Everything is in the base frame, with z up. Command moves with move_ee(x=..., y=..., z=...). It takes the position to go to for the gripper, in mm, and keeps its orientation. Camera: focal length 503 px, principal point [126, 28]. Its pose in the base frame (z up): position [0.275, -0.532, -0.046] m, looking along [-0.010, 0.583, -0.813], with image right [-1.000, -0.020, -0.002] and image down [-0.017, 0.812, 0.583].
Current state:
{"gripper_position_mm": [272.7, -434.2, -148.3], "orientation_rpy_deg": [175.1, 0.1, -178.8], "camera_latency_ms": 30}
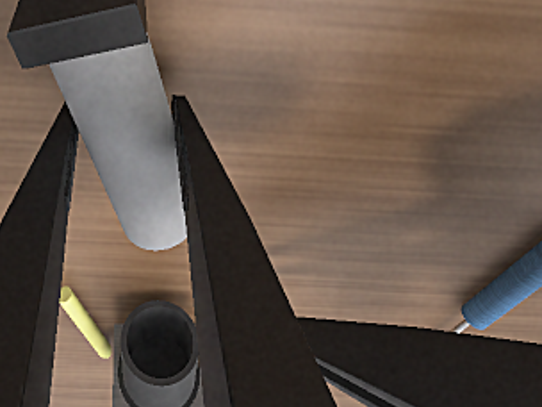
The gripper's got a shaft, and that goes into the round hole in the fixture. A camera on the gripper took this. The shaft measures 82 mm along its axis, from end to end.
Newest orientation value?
[175.1, 0.1, -178.8]
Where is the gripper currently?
[272.7, -434.2, -148.3]
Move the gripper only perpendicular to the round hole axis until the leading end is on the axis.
move_ee(x=271.7, y=-434.2, z=-145.0)
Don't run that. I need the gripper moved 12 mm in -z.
move_ee(x=272.7, y=-434.2, z=-160.3)
